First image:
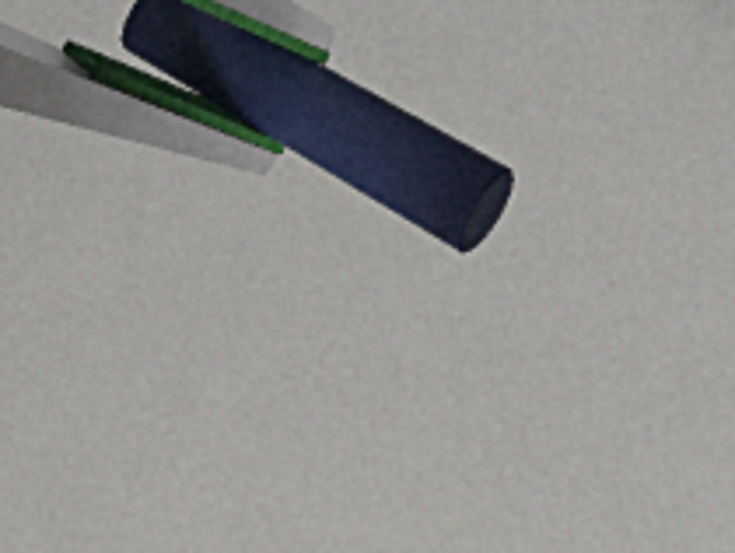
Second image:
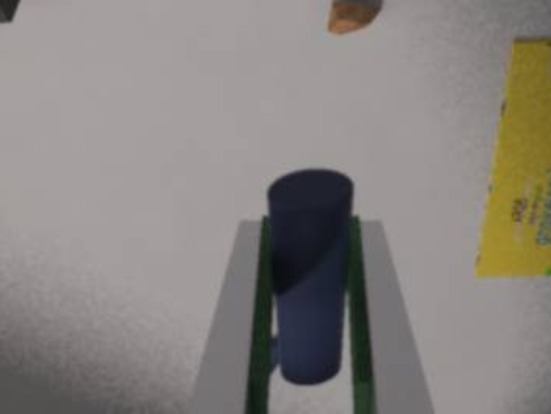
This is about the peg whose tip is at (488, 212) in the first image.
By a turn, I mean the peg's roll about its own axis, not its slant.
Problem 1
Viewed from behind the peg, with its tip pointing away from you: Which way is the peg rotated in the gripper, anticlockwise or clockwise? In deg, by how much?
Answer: Anticlockwise, 7°
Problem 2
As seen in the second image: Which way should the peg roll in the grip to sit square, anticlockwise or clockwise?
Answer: Clockwise
